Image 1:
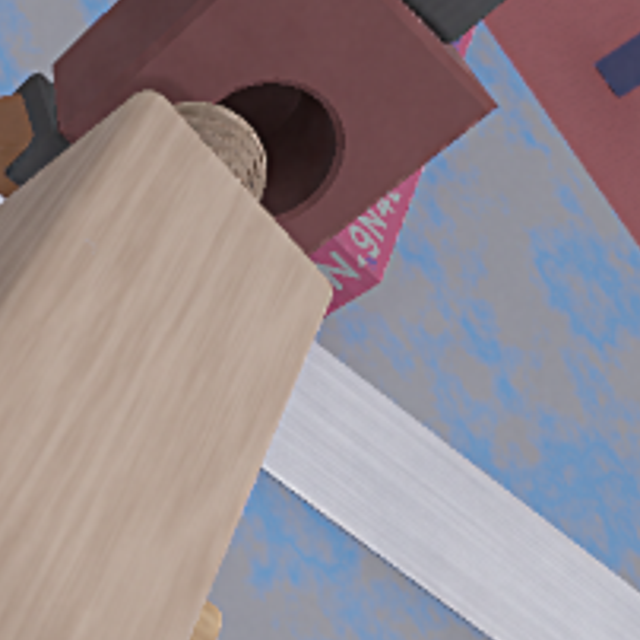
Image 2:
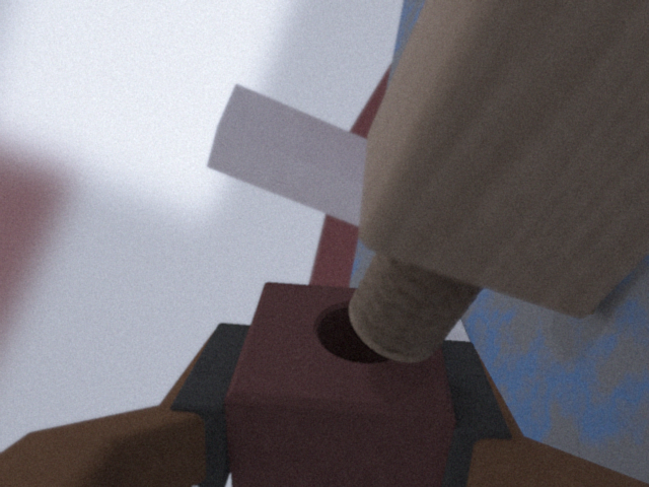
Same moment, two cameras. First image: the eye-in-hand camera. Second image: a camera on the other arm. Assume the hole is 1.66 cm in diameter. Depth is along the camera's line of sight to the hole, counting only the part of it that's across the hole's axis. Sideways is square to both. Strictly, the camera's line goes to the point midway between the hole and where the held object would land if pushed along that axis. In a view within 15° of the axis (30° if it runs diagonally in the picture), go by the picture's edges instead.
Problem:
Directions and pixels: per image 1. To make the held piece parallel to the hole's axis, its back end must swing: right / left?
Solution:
Right

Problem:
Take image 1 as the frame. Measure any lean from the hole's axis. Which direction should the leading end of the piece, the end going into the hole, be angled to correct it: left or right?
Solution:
left

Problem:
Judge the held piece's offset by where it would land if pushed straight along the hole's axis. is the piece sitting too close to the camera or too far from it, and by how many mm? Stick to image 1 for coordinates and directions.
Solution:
too close to the camera, 5.0 mm

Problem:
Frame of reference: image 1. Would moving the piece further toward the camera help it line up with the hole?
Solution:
No
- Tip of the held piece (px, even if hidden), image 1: (195, 165)
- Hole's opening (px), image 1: (261, 156)
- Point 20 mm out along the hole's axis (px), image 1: (288, 228)
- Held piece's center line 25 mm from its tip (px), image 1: (132, 274)
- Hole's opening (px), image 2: (363, 329)
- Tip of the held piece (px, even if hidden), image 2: (393, 323)
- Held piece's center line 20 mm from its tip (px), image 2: (451, 231)
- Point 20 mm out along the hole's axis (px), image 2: (372, 230)
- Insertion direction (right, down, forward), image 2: [-0.03, 0.88, 0.47]
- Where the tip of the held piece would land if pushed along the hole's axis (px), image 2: (388, 358)
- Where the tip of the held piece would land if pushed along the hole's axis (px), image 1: (188, 140)
